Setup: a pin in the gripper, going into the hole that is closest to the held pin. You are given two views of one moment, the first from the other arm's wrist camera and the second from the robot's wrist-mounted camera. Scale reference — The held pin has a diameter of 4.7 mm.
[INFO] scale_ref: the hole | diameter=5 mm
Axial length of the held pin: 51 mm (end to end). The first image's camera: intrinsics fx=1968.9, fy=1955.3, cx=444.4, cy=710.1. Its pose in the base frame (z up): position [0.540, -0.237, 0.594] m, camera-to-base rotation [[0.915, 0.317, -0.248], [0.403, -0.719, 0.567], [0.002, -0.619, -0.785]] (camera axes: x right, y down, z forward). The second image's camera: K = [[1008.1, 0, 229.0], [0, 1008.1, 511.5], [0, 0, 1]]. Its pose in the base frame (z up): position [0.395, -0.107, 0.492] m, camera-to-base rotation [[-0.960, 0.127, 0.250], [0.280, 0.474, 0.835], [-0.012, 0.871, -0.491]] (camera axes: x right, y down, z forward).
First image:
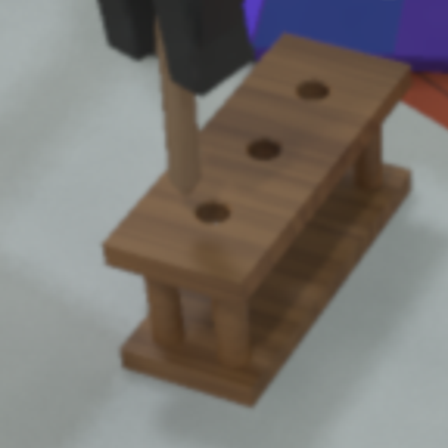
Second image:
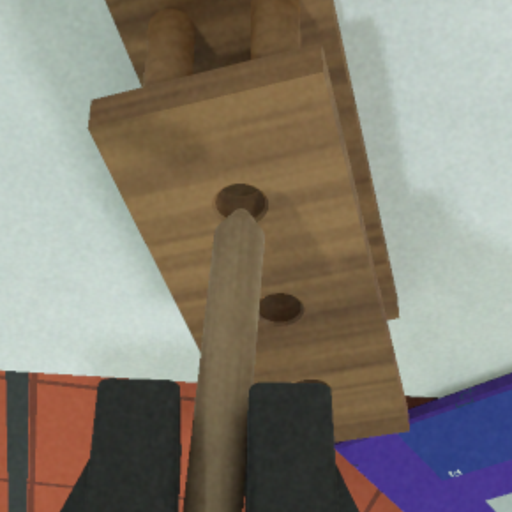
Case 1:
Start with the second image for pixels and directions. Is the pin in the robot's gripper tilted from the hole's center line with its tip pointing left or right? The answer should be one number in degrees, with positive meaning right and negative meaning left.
4
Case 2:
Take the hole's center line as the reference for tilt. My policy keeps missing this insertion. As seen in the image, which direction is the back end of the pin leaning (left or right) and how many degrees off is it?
Left, 4 degrees
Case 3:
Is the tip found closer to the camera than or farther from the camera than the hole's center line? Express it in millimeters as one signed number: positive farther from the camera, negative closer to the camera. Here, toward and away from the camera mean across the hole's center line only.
-4.6
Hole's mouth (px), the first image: (212, 211)
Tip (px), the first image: (186, 192)
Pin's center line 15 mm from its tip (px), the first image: (179, 104)
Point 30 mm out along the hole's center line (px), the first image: (192, 28)
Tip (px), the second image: (241, 214)
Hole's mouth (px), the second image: (240, 205)
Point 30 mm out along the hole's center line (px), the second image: (237, 456)
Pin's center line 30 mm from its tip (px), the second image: (215, 487)
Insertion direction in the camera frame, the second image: [0.01, -0.87, 0.49]
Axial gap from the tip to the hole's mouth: 6.0 mm
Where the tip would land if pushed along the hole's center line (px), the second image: (241, 169)
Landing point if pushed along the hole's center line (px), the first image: (190, 226)
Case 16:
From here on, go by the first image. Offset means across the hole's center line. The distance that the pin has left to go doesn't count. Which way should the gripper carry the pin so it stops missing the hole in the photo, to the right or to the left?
It should carry it to the right.
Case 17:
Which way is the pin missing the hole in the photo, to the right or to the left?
It's missing it to the left.
